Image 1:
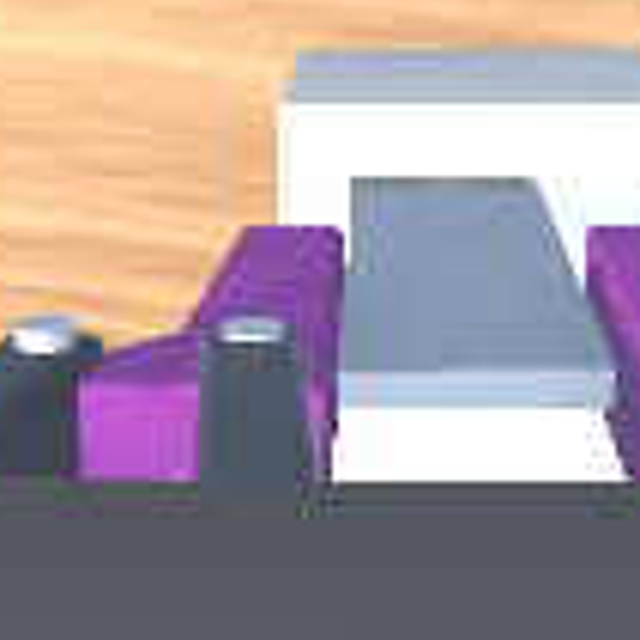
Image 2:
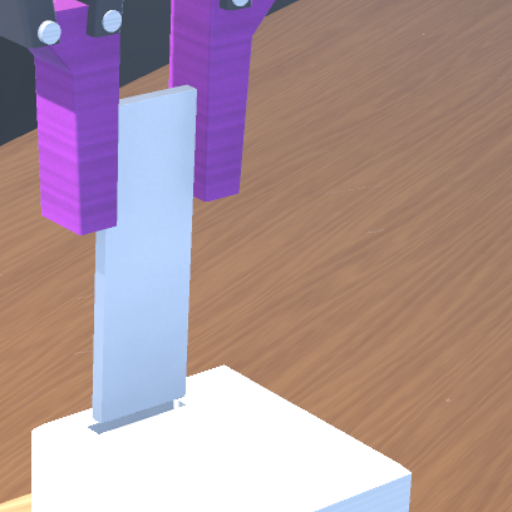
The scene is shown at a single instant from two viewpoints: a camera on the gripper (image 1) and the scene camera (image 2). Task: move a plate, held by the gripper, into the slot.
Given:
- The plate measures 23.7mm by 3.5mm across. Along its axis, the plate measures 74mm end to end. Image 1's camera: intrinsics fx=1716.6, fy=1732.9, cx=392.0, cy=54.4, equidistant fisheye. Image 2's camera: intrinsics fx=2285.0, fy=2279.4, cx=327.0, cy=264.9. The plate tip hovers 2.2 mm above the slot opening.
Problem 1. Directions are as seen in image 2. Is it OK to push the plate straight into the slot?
Yes. It's lined up and straight, so guide it straight in.
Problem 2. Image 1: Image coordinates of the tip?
[445, 201]
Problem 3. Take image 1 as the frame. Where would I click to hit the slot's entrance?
[443, 193]
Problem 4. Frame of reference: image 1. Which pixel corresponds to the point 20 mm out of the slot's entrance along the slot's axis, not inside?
[449, 230]
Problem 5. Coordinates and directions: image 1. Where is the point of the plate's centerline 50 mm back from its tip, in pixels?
[464, 311]
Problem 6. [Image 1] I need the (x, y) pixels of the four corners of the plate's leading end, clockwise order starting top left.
[352, 187], [539, 187], [539, 214], [352, 214]
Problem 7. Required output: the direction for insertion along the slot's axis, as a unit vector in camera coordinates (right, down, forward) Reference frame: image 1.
[0.00, -0.13, 0.99]
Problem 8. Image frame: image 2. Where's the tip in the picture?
[139, 407]
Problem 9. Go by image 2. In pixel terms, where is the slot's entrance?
[136, 415]
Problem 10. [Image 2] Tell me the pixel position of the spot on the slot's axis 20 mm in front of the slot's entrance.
[139, 335]
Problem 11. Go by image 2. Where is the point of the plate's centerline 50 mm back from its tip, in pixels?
[145, 201]
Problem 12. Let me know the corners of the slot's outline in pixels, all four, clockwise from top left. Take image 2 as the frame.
[86, 426], [173, 397], [186, 405], [98, 434]
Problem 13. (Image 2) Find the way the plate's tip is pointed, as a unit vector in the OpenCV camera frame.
[-0.06, 0.92, 0.39]
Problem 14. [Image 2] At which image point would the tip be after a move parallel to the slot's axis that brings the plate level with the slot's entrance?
[139, 416]
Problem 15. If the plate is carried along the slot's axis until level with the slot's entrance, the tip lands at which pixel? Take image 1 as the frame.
[445, 197]
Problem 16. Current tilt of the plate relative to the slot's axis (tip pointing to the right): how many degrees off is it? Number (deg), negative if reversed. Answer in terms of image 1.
0
